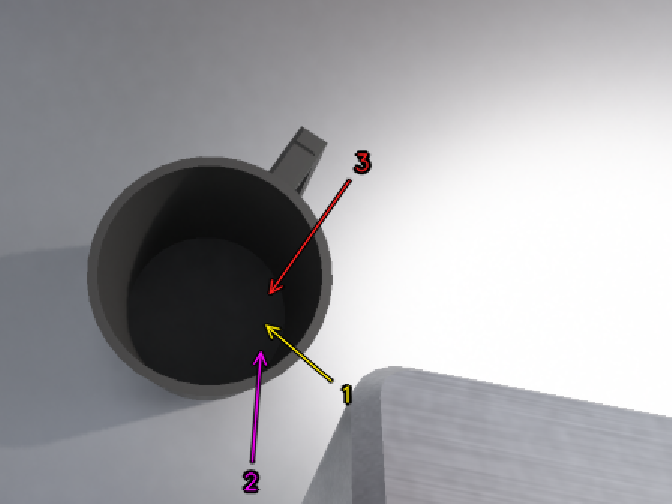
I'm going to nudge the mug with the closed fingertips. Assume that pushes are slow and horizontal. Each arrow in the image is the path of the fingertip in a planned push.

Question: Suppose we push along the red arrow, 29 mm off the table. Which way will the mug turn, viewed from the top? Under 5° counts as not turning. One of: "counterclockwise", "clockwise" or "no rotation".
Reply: clockwise
